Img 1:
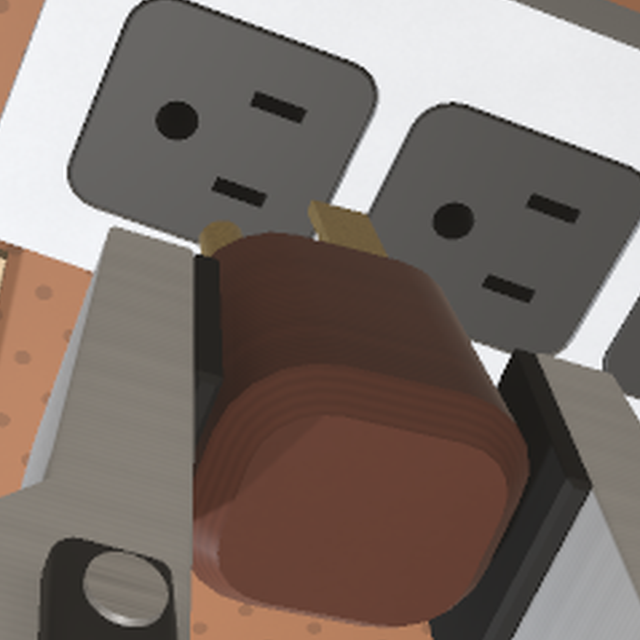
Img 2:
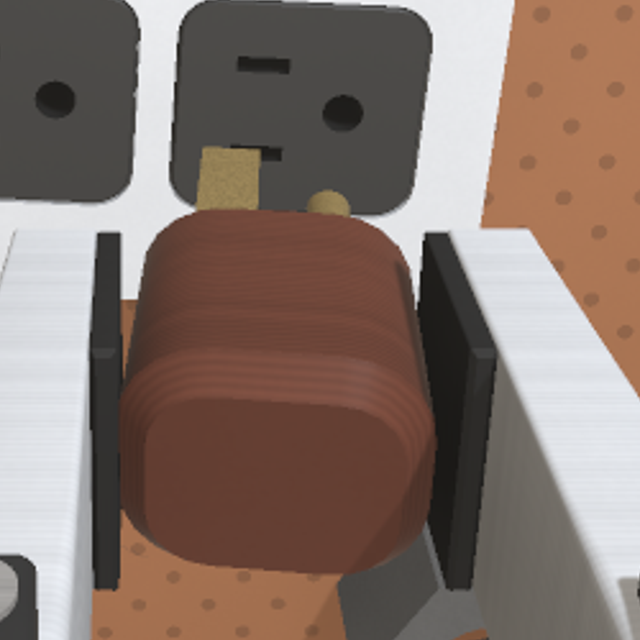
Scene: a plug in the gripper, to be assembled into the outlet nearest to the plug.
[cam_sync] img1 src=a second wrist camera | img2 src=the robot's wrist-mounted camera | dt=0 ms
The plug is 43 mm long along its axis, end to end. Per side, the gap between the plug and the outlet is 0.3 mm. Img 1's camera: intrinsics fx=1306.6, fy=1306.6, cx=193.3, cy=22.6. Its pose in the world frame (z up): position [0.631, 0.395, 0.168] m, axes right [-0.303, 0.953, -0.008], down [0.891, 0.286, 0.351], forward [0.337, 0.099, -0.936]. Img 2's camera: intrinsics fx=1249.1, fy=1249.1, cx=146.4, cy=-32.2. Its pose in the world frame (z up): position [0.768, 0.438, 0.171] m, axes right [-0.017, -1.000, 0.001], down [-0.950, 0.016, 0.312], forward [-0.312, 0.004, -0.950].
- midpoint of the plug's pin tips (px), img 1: (271,250)
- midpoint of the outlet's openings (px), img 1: (220,136)
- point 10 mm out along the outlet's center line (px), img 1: (221,173)
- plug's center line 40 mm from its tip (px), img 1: (354,499)
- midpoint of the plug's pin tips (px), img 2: (275,203)
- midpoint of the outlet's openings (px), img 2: (298,111)
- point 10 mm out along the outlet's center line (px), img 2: (307,145)
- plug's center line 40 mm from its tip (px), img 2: (272,462)
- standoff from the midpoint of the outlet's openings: 2.5 cm
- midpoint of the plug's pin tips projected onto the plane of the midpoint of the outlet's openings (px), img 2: (256,111)
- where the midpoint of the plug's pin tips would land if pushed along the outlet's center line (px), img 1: (262,149)
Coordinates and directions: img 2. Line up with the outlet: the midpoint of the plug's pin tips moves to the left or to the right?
right
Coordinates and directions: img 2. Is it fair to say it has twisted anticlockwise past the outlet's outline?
Yes
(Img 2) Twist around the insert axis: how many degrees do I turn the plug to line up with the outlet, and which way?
3°, clockwise
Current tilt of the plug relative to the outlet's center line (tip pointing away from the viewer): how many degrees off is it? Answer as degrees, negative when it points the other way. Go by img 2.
-2
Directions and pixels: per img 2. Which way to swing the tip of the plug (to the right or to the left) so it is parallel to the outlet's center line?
left
